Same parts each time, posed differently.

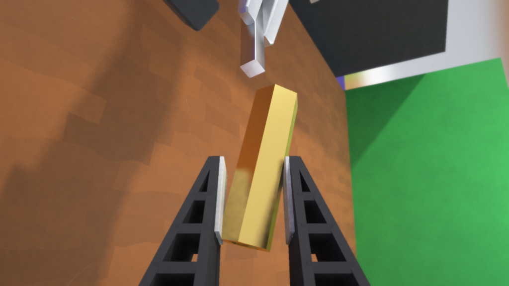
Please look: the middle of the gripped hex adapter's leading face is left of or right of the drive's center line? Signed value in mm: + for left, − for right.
-7.9
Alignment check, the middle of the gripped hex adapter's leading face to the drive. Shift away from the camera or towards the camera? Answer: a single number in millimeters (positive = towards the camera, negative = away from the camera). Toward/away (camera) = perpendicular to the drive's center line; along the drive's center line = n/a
+1.6
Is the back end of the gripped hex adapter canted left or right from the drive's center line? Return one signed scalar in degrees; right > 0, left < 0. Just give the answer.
-13
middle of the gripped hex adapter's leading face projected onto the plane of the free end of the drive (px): [276, 71]
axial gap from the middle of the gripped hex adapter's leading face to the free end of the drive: 11.7 mm

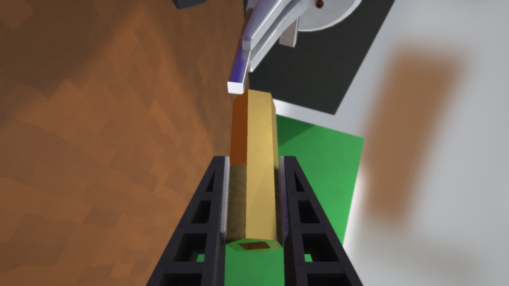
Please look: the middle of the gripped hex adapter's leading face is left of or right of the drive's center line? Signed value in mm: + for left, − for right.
-8.0
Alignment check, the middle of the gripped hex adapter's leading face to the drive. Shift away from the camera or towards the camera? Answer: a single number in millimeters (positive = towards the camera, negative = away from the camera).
-14.9
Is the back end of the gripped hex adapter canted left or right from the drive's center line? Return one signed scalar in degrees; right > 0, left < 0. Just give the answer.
+8
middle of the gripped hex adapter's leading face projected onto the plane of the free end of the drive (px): [261, 65]
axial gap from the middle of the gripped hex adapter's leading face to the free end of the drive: 18.3 mm

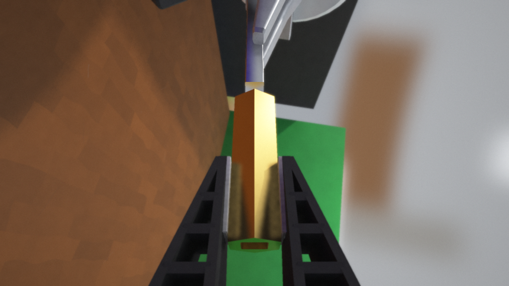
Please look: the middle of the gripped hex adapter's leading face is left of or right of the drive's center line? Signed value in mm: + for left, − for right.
0.0
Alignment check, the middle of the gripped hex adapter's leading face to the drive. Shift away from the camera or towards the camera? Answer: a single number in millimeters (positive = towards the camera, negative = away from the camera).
0.0
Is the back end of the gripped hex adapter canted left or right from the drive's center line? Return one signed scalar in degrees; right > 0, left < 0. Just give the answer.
0
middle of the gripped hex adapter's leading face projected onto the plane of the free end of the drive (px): [254, 88]
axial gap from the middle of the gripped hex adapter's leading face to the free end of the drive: 6.8 mm

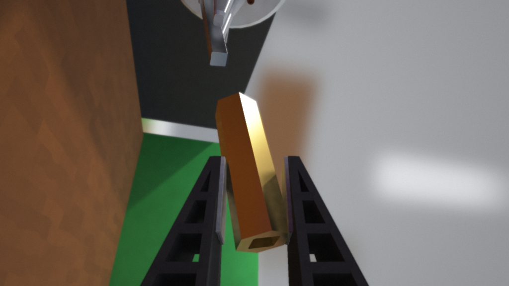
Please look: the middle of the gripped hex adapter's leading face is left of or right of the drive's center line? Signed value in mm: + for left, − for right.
-2.2
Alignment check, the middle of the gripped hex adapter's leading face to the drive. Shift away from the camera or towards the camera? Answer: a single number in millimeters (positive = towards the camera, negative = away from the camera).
-0.8
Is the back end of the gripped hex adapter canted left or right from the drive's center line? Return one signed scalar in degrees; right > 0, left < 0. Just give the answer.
0
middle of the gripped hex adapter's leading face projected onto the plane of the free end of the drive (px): [223, 56]
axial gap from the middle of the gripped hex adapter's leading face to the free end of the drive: 29.0 mm

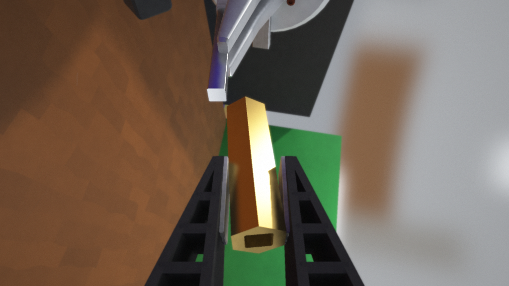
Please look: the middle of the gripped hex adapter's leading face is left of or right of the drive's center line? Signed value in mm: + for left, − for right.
-10.4
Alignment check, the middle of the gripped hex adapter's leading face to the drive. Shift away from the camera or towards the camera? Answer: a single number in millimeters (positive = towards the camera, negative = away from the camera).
-1.2
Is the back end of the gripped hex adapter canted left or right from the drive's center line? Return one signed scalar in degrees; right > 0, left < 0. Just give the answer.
+4
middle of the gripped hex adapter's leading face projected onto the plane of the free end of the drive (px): [246, 95]
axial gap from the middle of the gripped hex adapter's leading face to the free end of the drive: 8.5 mm

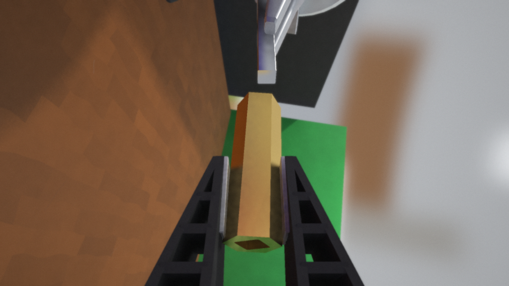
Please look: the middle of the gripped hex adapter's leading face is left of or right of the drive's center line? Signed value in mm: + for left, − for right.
+2.8
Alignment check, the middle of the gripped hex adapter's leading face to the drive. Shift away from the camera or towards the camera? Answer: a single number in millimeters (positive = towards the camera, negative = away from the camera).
+2.3
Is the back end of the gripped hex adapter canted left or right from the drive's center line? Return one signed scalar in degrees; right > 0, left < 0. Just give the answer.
-3
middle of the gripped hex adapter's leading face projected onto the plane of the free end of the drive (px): [258, 82]
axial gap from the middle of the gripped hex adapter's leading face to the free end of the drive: 11.1 mm

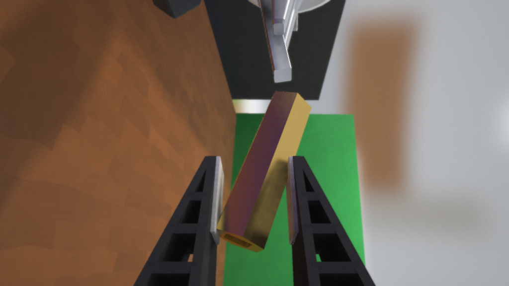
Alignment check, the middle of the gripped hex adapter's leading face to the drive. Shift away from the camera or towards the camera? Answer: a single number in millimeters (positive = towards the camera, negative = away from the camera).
-3.3
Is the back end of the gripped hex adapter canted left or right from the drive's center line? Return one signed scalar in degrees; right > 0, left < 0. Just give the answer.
-26
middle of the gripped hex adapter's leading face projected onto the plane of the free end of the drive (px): [282, 68]
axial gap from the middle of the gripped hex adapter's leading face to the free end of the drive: 17.2 mm

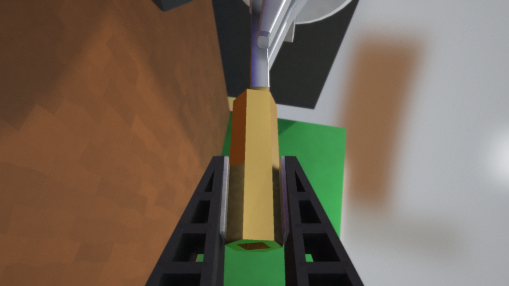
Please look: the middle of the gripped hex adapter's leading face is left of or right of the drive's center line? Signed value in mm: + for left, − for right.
+1.6
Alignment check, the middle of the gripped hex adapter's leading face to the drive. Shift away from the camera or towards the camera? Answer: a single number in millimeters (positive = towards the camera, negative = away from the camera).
-0.4
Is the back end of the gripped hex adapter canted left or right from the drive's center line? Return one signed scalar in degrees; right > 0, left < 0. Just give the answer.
0
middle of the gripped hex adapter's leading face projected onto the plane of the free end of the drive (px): [255, 92]
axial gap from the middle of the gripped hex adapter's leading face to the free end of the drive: 4.5 mm
